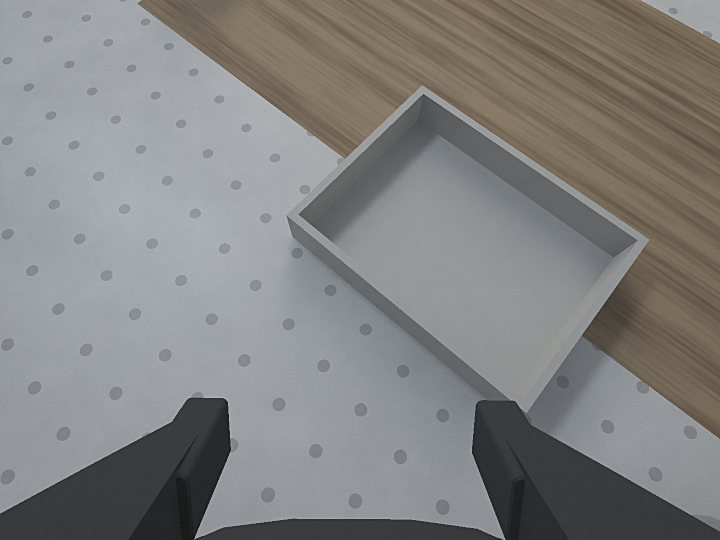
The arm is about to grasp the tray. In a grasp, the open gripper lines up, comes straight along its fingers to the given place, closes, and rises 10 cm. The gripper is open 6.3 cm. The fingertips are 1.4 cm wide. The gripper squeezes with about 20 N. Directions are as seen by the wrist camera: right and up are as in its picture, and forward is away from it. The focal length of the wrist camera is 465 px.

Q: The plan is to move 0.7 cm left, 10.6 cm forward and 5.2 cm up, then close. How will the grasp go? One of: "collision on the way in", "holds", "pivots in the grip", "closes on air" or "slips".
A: holds
